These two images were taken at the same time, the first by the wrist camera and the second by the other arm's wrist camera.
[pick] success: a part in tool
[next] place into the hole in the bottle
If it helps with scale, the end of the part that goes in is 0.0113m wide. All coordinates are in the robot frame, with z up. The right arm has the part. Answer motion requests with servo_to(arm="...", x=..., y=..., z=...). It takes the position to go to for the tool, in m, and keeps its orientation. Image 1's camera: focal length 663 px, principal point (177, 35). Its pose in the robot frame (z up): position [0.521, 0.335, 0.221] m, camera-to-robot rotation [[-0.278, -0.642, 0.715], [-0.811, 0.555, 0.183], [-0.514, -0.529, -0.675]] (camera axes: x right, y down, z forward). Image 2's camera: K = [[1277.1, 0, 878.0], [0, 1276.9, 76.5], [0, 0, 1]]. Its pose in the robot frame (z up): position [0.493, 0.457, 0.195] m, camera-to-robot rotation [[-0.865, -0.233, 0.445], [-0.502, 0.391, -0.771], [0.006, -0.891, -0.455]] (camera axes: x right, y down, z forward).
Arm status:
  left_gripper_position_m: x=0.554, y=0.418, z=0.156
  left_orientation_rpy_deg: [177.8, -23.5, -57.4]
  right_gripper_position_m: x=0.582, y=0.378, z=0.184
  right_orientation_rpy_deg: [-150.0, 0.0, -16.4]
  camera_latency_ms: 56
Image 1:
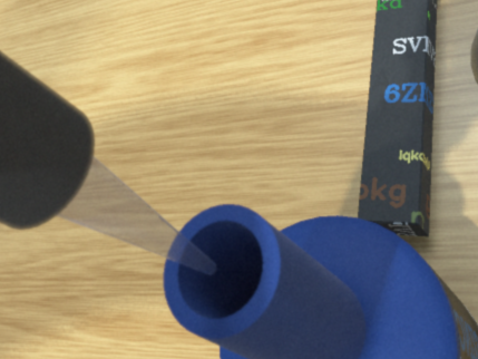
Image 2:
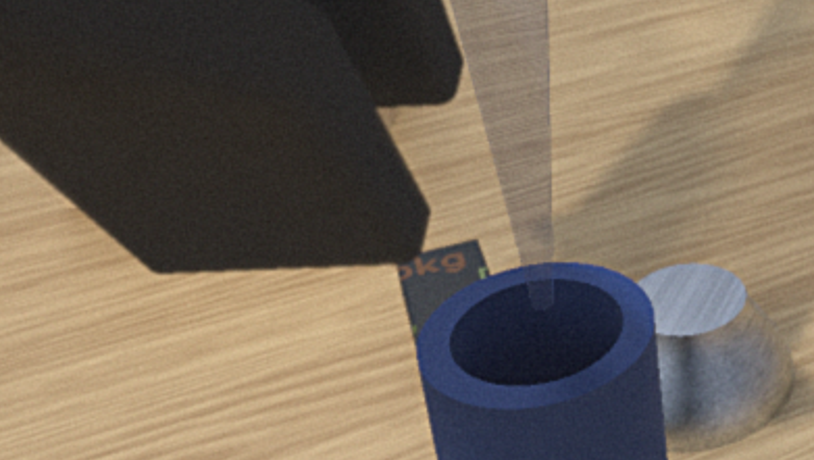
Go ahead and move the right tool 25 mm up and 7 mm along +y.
servo_to(arm="right", x=0.582, y=0.385, z=0.209)
